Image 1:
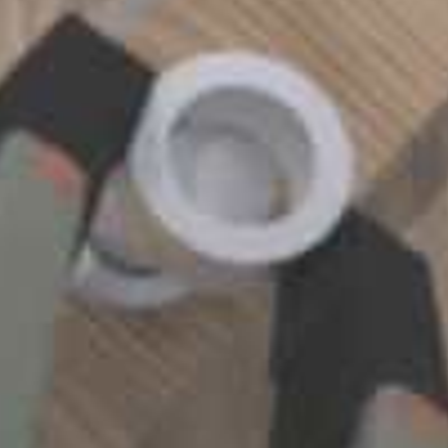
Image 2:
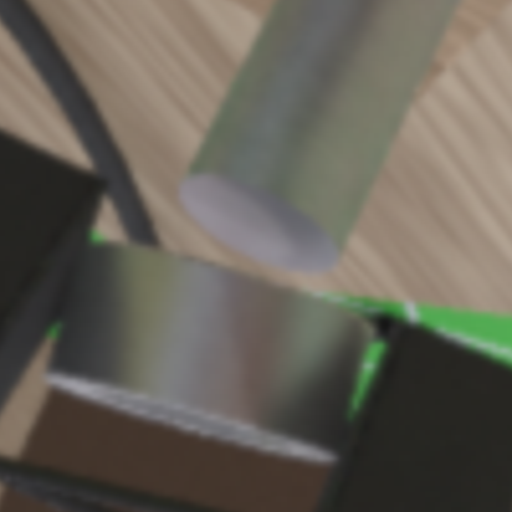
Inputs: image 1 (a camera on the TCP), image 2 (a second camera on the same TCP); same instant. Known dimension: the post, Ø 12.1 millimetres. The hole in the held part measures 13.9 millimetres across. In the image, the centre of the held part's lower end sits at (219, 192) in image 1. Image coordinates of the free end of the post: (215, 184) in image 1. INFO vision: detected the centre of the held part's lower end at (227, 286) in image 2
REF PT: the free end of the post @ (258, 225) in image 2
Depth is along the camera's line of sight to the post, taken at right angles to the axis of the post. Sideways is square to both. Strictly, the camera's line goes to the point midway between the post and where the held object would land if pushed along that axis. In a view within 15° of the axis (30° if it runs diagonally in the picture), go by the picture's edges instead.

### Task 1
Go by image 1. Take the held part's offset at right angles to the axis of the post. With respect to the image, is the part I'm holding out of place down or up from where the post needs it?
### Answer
down
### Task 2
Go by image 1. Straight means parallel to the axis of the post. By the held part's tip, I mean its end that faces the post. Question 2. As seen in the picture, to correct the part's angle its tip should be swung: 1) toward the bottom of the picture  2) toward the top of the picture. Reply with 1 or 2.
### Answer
2
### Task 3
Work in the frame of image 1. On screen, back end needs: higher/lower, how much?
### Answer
Lower, 16°
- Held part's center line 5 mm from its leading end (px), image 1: (232, 172)
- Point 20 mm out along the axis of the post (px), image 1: (269, 159)
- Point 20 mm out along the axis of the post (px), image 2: (137, 487)
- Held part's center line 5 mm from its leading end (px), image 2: (207, 359)
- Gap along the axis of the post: 5.5 mm
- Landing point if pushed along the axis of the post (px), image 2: (260, 216)
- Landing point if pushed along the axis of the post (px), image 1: (206, 198)
